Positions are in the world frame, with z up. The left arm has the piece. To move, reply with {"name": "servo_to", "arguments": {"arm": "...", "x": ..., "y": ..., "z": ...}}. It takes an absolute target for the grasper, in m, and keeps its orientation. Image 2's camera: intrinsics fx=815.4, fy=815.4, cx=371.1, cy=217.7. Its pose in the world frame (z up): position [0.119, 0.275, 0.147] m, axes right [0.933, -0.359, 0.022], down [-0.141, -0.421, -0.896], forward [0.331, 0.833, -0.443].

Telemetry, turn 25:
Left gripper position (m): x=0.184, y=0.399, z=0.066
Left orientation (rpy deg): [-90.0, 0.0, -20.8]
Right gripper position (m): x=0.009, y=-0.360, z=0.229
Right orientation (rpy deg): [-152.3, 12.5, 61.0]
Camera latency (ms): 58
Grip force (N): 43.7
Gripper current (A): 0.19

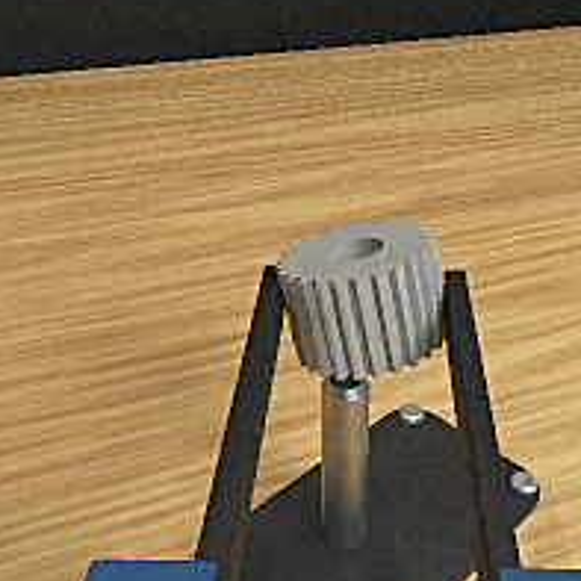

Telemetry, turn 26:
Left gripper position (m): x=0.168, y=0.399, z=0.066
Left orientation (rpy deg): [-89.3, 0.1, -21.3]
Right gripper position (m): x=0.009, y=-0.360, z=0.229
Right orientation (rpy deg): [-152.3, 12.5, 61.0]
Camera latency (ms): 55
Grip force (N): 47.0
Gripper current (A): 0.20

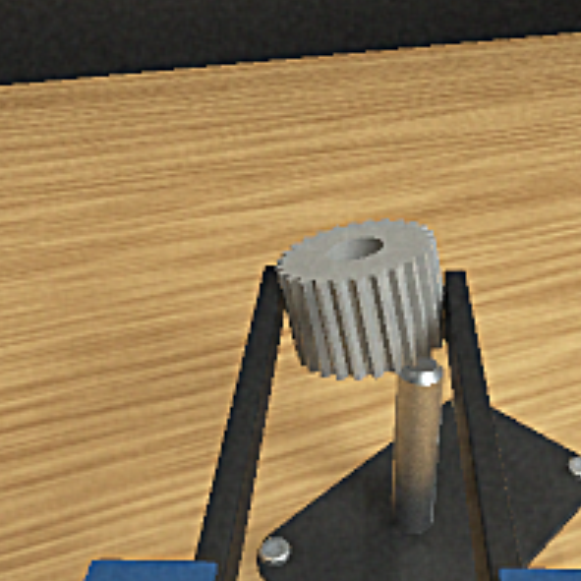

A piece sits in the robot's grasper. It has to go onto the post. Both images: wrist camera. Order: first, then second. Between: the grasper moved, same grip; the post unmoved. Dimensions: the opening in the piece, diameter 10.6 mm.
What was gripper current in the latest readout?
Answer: 0.20 A
